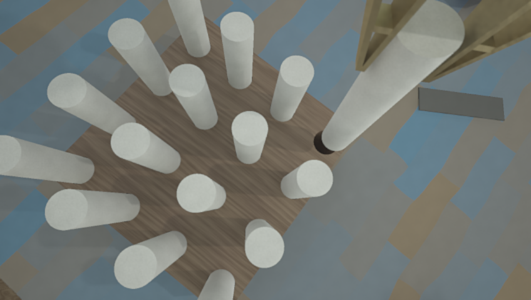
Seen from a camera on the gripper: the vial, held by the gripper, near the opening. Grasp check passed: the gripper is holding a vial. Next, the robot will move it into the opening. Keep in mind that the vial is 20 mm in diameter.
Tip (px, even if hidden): [335, 137]
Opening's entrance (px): [325, 142]
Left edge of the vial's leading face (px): [322, 138]
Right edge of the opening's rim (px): [338, 142]
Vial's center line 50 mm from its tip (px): [357, 111]
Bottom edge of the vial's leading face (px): [335, 149]
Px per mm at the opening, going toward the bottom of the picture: 1.2
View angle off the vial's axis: 21°
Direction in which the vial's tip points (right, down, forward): [0.02, 0.21, 0.98]
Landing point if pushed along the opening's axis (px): [325, 144]
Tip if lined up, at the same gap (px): [335, 135]
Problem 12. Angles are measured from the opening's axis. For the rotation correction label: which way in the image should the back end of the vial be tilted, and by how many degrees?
Right, 6°
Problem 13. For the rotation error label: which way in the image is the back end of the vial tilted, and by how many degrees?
Left, 6°
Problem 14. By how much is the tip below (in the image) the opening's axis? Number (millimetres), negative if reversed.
+2.0
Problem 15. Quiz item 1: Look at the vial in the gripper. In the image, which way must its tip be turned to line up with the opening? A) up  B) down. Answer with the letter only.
A
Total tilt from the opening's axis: 6°
